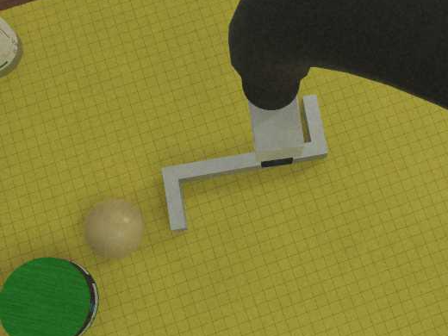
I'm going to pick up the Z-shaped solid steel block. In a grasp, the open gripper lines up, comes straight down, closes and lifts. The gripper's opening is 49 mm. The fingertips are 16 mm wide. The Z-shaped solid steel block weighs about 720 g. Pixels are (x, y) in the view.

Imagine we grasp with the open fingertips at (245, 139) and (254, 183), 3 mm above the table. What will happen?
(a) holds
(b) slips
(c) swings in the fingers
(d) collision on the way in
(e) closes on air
a
